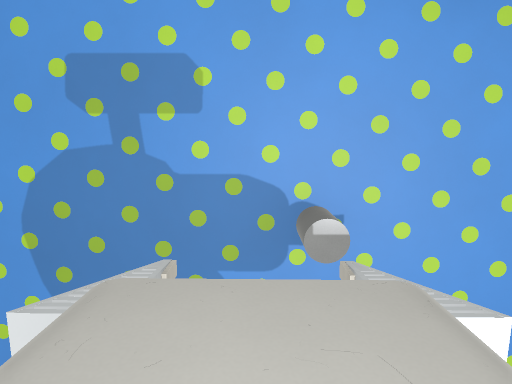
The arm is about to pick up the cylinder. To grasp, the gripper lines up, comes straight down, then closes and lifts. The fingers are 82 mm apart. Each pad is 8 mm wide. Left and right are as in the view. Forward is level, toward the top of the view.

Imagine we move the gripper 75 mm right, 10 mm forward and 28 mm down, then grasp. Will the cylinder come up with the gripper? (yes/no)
no
